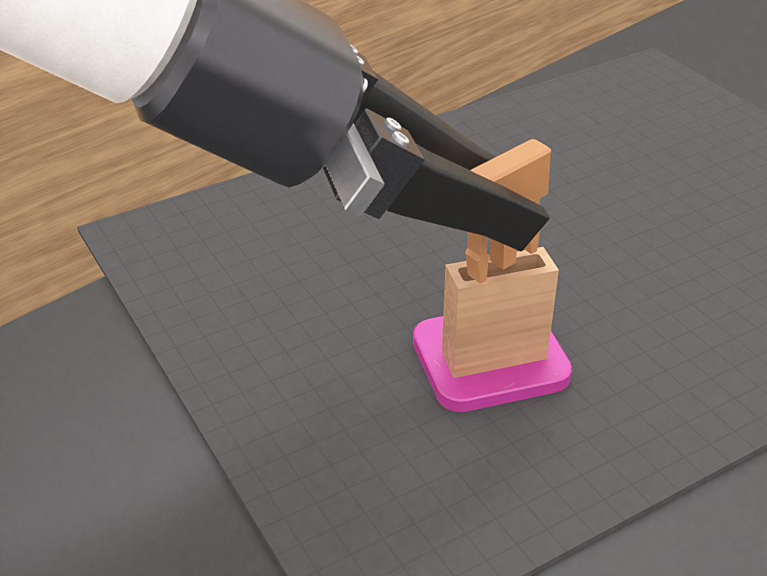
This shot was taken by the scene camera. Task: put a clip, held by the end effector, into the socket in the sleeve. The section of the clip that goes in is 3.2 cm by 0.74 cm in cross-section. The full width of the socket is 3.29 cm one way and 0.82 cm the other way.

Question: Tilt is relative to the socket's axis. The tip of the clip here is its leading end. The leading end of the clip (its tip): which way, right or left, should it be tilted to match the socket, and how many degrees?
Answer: Left, 2°
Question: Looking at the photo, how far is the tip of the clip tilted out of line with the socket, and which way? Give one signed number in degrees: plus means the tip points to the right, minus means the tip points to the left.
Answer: 2°
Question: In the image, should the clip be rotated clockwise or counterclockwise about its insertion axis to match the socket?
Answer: clockwise
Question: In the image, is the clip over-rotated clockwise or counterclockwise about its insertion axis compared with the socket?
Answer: counterclockwise
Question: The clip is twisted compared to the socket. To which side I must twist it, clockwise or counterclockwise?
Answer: Clockwise
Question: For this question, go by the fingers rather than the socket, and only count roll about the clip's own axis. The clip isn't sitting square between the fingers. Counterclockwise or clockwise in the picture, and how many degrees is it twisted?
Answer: Counterclockwise, 22°
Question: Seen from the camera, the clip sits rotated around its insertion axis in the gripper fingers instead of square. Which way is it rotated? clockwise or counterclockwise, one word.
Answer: counterclockwise
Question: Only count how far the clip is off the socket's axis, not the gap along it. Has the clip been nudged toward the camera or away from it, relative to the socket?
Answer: Toward it
